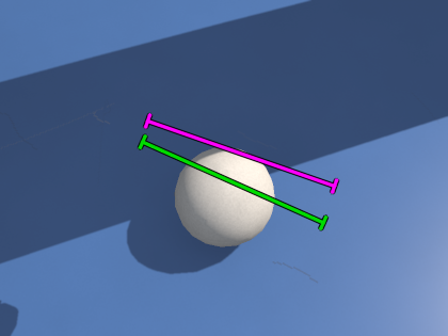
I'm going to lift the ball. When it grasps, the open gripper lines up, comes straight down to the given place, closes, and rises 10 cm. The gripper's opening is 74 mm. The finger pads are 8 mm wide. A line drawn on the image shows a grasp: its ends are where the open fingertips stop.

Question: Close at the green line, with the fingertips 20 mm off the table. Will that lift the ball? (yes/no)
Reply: yes
